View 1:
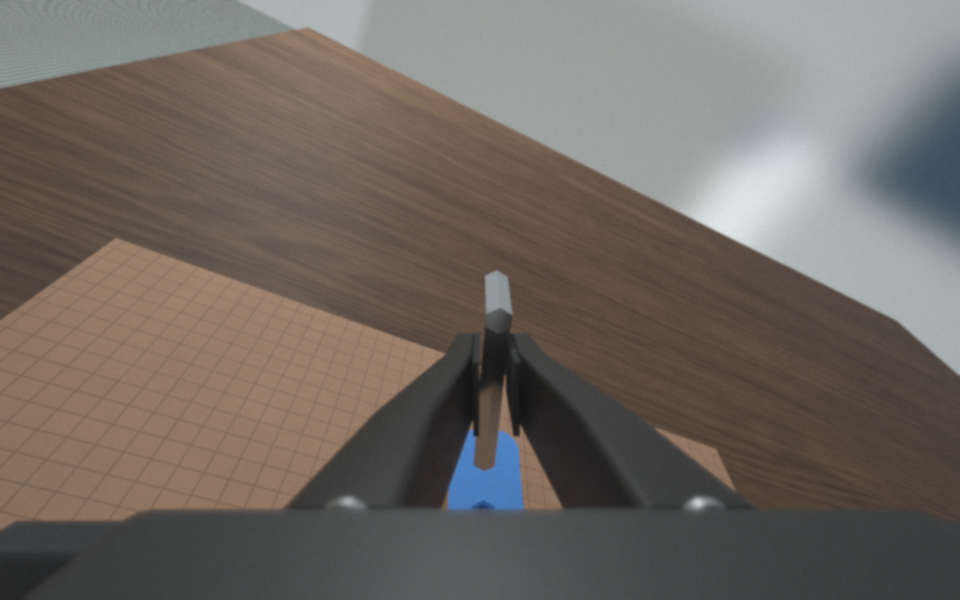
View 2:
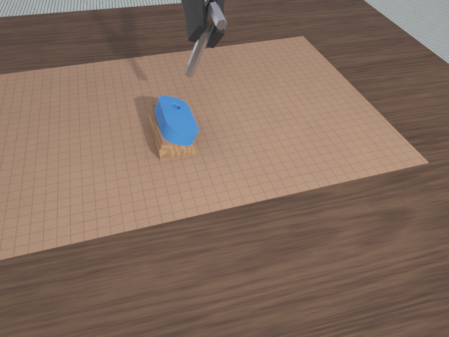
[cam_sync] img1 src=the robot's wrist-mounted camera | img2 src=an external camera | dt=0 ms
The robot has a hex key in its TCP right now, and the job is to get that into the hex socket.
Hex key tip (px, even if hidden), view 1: (483, 462)
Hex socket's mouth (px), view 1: (483, 513)
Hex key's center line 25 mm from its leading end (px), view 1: (488, 410)
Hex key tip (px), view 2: (188, 74)
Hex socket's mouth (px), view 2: (176, 105)
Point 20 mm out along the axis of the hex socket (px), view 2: (183, 87)
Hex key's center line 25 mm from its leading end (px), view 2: (198, 51)
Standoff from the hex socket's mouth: 33.6 mm
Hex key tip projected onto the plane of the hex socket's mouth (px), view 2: (175, 105)
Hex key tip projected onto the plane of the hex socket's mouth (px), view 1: (483, 513)

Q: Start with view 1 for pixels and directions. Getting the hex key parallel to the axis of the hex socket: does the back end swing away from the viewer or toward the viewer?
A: Toward

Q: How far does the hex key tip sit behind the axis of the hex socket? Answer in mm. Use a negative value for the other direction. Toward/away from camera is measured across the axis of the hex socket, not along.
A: 0.0

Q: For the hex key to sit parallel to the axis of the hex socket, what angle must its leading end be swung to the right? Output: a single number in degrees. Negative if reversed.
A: 3.7

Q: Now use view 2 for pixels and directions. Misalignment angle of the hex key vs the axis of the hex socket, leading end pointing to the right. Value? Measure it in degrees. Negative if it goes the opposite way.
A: 0.4
